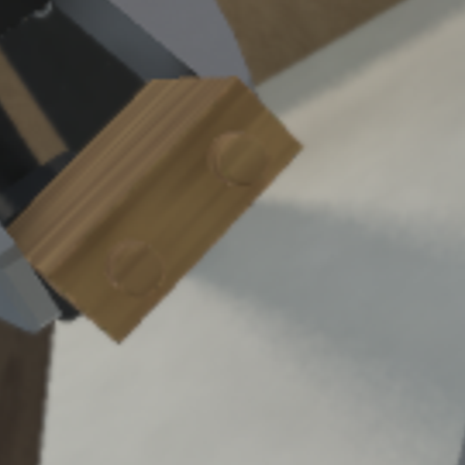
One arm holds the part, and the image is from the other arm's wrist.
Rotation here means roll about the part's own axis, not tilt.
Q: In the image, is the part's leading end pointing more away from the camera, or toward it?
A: toward
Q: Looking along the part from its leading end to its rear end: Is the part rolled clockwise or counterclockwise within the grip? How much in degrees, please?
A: counterclockwise, 11 degrees
